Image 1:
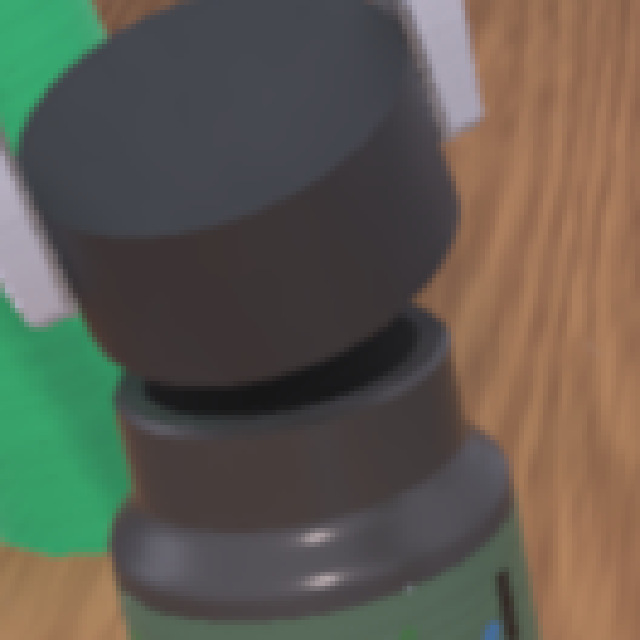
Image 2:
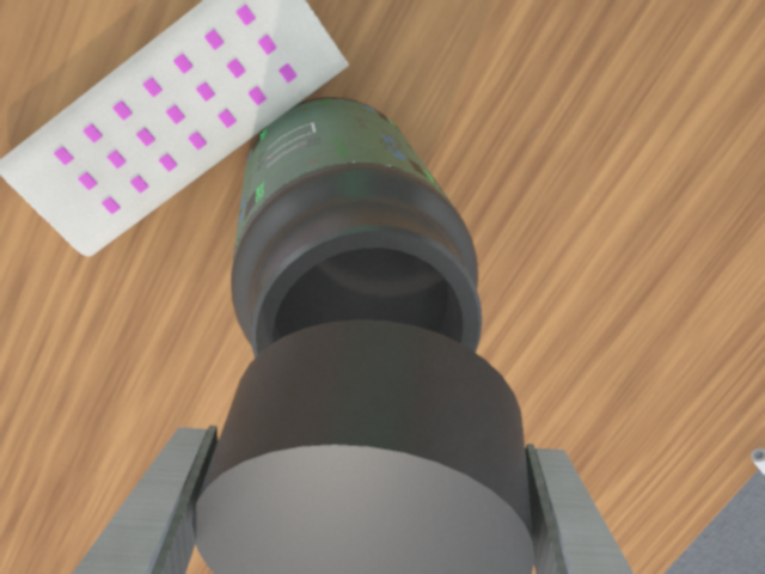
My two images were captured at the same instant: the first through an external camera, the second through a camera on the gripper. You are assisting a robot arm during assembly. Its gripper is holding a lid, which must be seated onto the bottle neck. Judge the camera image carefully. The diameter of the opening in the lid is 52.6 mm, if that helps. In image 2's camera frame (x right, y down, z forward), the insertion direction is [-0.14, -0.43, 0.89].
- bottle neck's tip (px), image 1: [280, 358]
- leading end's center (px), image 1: [271, 253]
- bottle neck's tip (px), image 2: [369, 336]
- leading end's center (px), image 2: [376, 427]
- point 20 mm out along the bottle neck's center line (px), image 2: [382, 388]
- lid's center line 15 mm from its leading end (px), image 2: [368, 492]
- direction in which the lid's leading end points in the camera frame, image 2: [0.09, -0.62, 0.78]
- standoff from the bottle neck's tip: 19.8 mm
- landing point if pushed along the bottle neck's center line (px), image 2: [365, 373]
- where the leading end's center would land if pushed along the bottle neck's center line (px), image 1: [296, 378]
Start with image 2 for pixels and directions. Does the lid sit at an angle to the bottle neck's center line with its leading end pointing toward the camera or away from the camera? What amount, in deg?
toward, 10°
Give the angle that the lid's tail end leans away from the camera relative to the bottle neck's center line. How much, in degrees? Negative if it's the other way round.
10
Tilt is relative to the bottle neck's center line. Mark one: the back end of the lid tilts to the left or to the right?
left
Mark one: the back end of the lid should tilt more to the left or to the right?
right
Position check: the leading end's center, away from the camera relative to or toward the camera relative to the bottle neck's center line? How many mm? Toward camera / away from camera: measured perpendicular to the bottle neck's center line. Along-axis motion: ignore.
away, 8.9 mm
